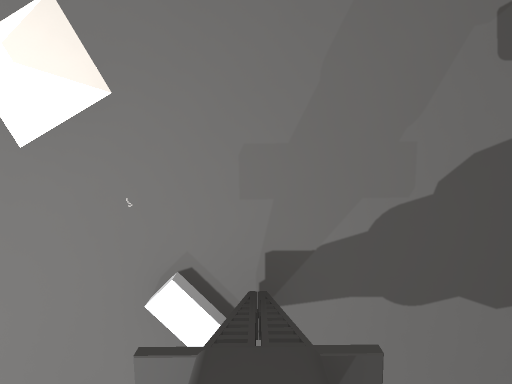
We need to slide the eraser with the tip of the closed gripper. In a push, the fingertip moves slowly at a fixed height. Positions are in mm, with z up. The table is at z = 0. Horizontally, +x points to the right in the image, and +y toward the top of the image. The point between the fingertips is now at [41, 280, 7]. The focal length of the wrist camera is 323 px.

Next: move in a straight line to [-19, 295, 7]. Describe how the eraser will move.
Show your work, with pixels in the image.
The push goes from [257, 303] to [144, 276].
In the image, it goes mostly left.
The center of mass is at [196, 321].
The push's line passes above the center of mass.
Pushing left, above the center of mass, turns it counterclockwise.
Answer: It slides, and turns counterclockwise by about 20° (seen from above).

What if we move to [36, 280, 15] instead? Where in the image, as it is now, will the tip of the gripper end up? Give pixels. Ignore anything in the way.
[246, 310]

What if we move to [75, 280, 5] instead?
[319, 301]
